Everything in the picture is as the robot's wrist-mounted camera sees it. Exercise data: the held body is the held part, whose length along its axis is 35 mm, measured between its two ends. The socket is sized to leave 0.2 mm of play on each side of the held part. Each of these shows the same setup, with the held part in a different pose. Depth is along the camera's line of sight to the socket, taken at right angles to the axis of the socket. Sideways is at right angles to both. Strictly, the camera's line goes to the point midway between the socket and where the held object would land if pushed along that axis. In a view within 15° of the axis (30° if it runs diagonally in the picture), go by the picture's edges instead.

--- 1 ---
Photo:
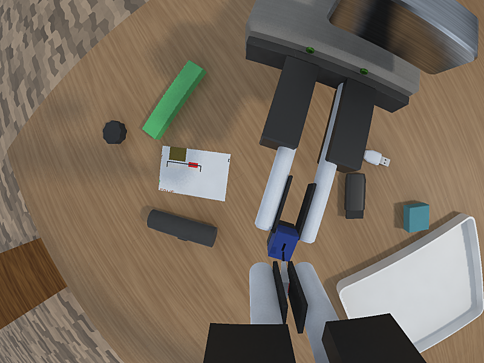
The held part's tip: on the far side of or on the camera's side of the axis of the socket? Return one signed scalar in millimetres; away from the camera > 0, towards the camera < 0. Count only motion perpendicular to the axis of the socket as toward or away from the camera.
+2.1

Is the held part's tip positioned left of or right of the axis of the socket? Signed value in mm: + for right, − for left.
-1.2

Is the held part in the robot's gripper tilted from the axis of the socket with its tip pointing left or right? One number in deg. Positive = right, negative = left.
+4

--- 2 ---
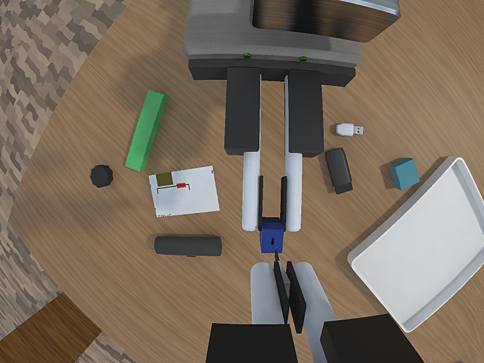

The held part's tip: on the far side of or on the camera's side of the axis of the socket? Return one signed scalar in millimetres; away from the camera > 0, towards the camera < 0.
0.0

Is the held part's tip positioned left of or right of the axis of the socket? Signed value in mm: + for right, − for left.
0.0

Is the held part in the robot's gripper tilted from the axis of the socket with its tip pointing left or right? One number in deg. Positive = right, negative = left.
0

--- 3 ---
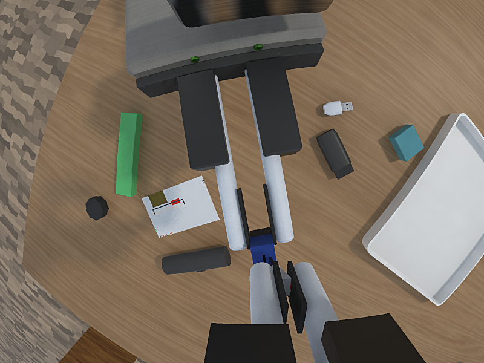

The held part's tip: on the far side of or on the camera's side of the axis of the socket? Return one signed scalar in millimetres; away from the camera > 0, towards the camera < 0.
+1.1

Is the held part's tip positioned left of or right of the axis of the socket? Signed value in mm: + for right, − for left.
+2.8

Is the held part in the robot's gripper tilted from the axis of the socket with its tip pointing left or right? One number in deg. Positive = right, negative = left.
-7

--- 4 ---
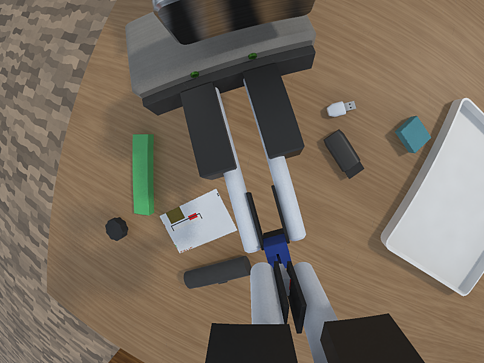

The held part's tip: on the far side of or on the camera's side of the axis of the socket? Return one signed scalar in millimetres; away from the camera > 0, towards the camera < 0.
0.0

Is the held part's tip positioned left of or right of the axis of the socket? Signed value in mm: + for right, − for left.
0.0

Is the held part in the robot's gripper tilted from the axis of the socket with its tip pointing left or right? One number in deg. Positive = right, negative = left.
-2

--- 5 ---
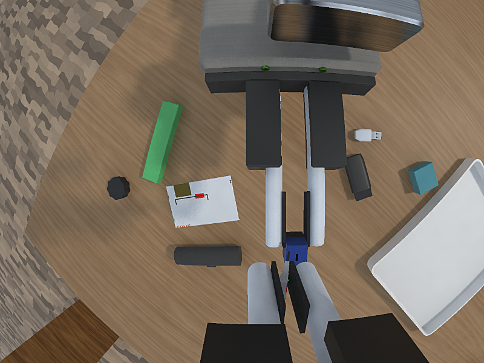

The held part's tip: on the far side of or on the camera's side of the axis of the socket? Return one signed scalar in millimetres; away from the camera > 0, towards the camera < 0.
-9.3

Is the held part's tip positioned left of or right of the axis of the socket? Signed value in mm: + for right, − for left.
-3.8

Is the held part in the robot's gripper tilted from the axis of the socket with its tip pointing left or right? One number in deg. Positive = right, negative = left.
+10

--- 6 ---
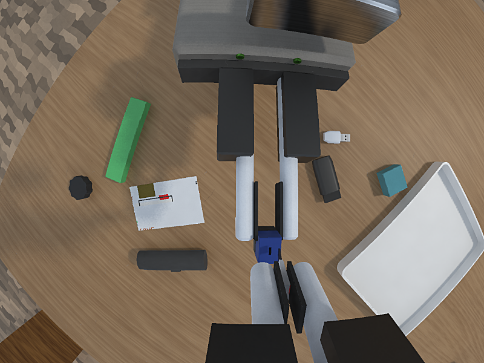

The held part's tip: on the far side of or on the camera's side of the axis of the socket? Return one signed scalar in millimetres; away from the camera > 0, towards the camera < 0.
-0.2

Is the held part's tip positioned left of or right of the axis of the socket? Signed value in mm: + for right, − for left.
+3.9

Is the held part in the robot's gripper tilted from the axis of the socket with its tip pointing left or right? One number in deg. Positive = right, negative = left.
+10

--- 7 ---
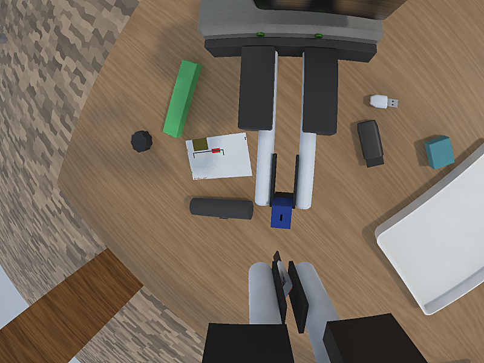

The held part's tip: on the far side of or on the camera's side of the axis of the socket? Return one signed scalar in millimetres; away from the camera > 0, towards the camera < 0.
+5.8

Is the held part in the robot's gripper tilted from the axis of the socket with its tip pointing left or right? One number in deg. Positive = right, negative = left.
-10

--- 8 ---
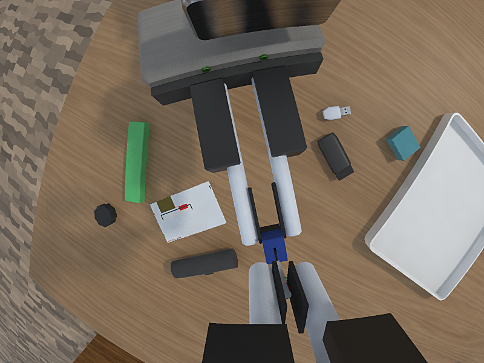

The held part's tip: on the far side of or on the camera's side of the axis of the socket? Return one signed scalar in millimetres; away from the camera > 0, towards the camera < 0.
-3.6

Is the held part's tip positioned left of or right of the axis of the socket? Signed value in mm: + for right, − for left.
-0.1

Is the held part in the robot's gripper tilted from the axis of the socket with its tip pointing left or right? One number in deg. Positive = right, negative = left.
0
